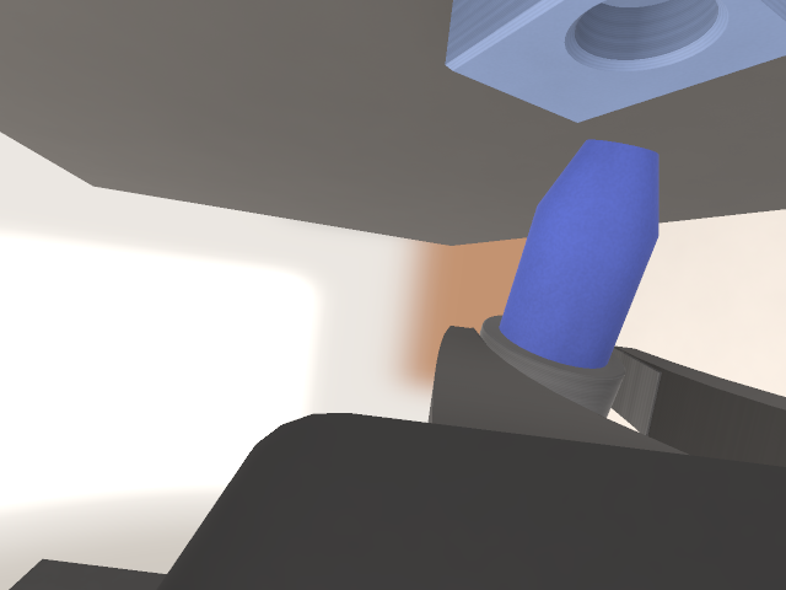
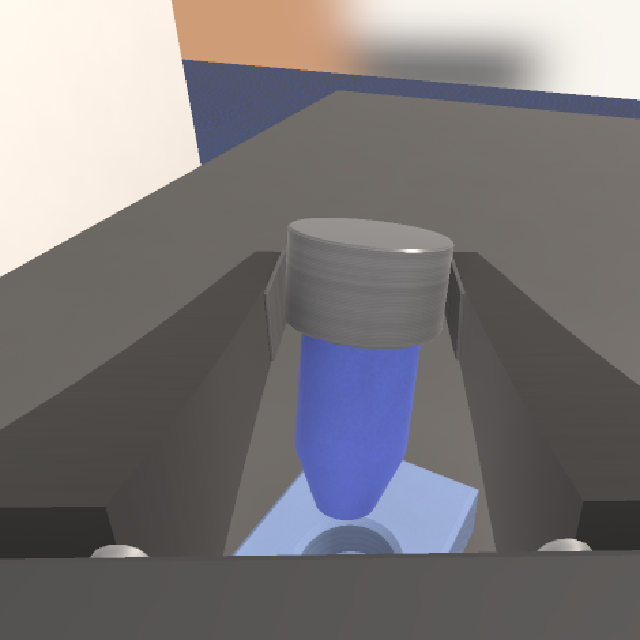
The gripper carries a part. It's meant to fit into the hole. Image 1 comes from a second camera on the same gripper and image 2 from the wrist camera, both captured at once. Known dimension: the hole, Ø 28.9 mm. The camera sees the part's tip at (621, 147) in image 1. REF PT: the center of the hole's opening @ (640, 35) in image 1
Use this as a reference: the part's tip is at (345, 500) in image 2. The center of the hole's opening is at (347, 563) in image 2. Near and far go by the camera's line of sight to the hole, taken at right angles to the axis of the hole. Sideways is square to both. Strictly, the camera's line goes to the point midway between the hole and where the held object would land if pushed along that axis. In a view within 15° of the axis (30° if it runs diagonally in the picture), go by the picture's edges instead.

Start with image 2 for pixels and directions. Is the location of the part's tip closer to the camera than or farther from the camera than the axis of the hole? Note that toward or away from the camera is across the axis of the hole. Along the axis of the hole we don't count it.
Farther

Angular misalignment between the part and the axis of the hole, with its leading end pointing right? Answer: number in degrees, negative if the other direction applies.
-7

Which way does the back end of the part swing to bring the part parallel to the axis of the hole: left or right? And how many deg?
Left, 7°

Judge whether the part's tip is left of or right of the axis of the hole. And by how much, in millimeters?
Right, 0.4 mm

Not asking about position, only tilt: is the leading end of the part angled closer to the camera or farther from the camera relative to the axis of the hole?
Closer

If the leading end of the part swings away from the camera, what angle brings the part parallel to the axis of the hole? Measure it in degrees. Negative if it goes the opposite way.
+16

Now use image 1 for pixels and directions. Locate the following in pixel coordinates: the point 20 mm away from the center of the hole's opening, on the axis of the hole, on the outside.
(629, 122)

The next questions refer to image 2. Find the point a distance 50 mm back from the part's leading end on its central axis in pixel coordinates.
(362, 323)

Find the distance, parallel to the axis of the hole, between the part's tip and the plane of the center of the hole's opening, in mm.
25.2 mm

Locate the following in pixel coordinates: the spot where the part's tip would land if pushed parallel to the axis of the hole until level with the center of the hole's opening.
(348, 557)

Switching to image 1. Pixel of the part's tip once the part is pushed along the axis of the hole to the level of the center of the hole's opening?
(635, 40)
